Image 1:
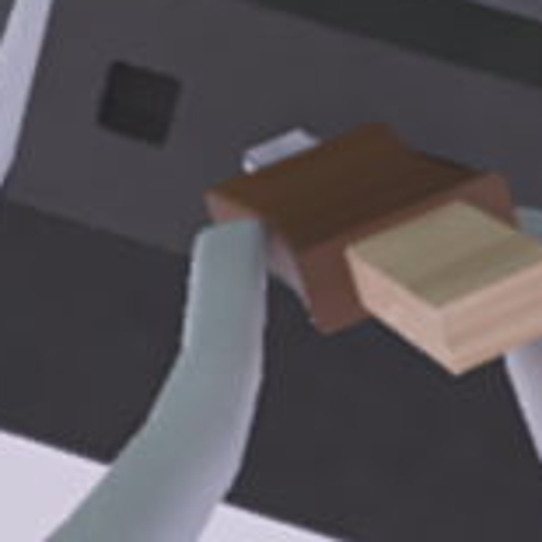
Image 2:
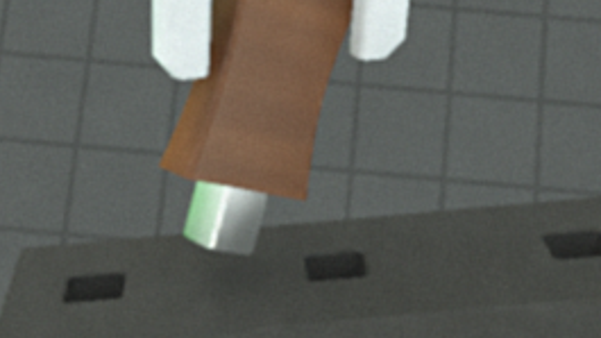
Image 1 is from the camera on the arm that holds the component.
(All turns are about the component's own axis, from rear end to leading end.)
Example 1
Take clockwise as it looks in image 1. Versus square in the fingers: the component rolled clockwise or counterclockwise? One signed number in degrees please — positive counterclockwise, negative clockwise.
15.0
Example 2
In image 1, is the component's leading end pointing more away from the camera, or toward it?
Away
